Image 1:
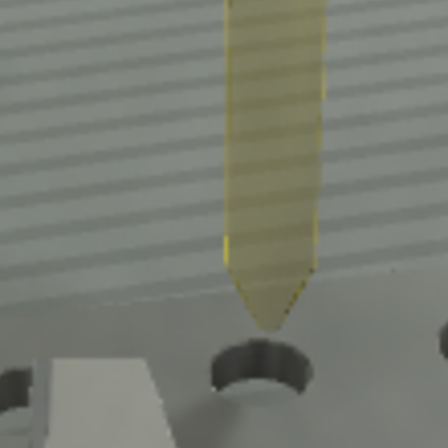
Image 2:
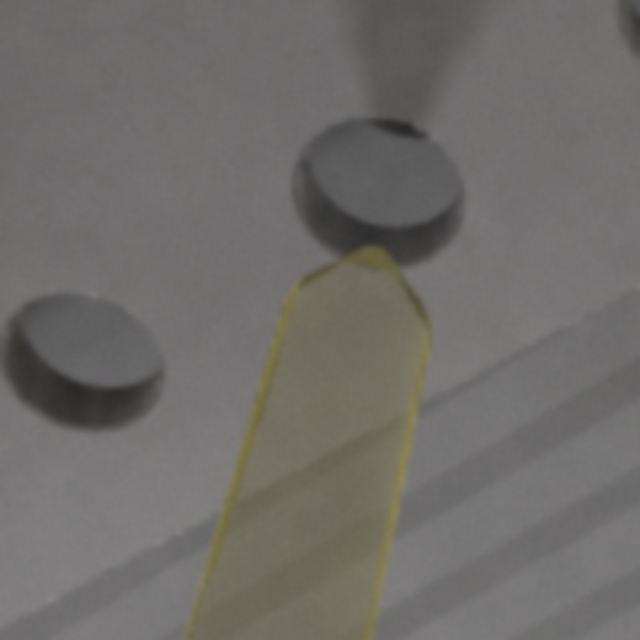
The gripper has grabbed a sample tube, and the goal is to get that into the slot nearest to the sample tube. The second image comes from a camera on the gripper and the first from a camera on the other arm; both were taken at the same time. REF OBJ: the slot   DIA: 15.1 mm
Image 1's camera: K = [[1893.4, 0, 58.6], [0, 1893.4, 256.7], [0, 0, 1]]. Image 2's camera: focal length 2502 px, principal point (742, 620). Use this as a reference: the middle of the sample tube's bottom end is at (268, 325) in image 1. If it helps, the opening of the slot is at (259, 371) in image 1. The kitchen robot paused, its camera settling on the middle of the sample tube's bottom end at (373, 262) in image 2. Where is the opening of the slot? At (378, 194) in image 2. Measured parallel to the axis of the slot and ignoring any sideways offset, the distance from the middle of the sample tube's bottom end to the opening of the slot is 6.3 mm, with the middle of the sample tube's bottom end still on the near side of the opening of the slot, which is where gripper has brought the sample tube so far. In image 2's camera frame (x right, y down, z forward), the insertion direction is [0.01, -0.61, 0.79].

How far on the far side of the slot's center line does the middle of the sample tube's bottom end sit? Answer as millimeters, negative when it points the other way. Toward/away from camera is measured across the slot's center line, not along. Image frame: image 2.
+3.4
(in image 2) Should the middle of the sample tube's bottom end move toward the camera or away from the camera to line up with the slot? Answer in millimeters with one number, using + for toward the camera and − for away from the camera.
+3.4
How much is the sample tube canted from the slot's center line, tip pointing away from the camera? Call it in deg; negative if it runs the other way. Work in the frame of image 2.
0
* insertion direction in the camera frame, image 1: [0.05, 0.80, 0.59]
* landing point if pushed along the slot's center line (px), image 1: (267, 357)
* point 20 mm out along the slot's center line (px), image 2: (350, 305)
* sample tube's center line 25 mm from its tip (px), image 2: (335, 412)
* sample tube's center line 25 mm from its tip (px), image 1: (272, 185)
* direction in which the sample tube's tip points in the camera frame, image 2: [0.01, -0.61, 0.79]
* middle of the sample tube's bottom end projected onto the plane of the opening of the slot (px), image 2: (381, 228)
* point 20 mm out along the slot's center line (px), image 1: (262, 264)
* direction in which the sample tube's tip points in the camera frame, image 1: [0.05, 0.80, 0.59]
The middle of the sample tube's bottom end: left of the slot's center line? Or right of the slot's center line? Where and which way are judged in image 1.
right
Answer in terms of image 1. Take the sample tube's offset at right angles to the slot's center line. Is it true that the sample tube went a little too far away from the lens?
Yes
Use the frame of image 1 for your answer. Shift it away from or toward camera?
Toward
